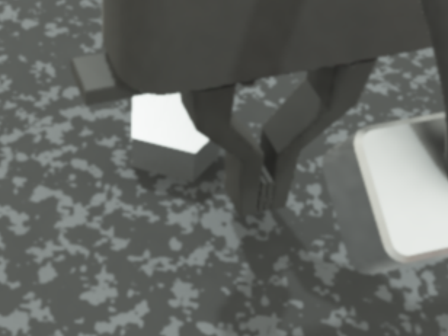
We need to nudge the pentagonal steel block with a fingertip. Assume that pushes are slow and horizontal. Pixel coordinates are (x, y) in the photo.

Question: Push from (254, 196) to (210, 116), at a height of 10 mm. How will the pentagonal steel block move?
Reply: It slides, and turns counterclockwise by about 40° (seen from above).
